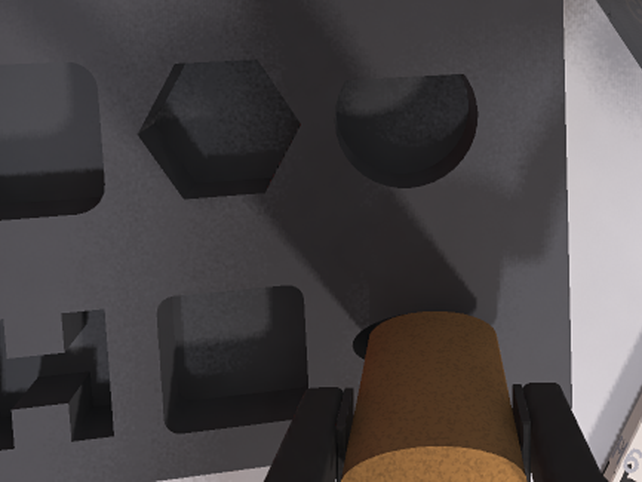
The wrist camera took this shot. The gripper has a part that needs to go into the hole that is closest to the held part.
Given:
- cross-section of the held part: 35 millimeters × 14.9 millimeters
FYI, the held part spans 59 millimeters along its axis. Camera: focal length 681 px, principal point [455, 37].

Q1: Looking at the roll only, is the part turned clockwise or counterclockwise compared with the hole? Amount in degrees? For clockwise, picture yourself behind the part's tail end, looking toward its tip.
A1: 2° clockwise
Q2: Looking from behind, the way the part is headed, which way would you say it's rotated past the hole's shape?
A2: Clockwise.
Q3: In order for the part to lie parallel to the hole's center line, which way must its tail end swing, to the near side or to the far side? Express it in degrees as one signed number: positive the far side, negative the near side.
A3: 4
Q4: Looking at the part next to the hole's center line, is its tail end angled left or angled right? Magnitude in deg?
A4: 6° left
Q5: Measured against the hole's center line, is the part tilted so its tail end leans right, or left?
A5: left
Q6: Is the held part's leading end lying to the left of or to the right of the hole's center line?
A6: right
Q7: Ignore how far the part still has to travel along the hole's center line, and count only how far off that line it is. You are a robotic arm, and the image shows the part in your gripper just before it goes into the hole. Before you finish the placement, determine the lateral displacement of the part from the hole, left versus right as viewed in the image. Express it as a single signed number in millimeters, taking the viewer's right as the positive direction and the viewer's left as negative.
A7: +4.5 mm
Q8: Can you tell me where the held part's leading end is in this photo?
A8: [433, 338]
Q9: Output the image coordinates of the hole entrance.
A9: [416, 338]
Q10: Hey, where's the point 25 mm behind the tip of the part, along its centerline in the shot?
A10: [433, 387]
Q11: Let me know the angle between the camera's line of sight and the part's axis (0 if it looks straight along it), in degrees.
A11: 25
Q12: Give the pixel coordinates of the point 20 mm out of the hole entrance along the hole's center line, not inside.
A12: [423, 379]
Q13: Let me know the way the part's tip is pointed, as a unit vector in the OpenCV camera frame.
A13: [-0.03, -0.02, 1.00]
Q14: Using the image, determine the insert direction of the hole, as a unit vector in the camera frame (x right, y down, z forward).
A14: [-0.15, -0.07, 0.99]
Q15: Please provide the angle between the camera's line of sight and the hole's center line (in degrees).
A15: 28
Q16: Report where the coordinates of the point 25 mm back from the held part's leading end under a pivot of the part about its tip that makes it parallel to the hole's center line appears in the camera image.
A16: [445, 391]
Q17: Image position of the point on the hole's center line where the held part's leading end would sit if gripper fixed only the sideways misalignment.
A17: [417, 346]
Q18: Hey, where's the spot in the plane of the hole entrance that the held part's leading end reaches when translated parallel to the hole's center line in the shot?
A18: [431, 330]
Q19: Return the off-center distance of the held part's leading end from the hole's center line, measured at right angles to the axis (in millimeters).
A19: 4.7
